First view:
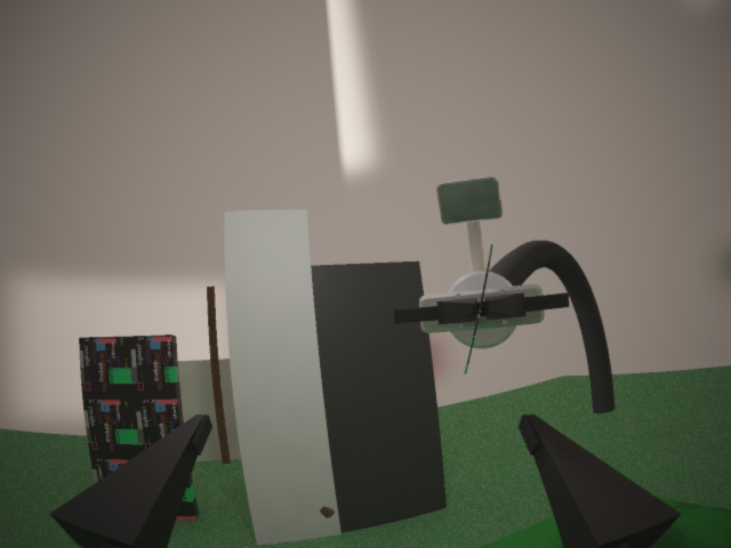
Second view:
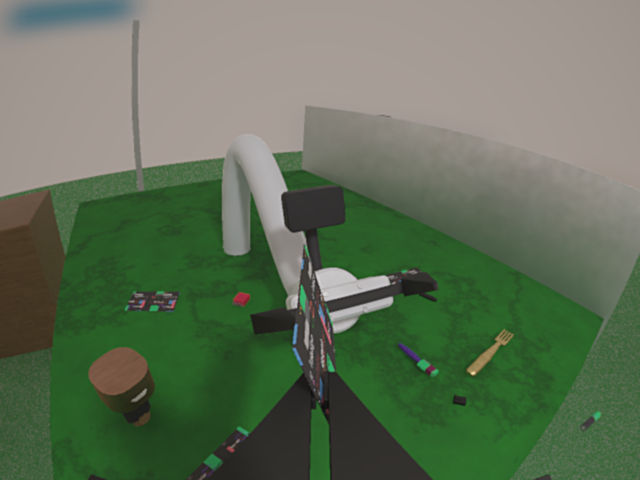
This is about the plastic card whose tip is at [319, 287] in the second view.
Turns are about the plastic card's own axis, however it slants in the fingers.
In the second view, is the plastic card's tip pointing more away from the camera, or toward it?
Away

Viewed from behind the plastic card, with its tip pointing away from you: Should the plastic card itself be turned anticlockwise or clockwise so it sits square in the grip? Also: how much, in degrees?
17° clockwise
